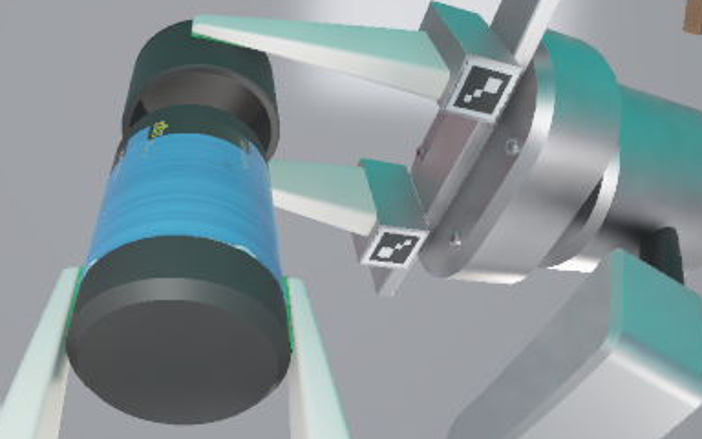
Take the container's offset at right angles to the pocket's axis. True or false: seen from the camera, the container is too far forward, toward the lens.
True
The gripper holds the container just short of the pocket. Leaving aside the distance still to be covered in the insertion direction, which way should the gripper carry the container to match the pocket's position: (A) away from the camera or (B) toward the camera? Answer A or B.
A
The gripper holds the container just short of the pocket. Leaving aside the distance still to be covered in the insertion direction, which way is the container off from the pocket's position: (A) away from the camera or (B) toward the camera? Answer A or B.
B
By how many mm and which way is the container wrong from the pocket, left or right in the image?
1.7 mm left
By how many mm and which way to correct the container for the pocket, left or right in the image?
1.7 mm right
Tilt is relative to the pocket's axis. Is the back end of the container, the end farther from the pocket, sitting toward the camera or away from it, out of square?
Toward the camera
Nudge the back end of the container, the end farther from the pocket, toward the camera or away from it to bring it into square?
Away from it
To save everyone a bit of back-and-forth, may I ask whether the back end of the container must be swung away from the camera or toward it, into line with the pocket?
Away
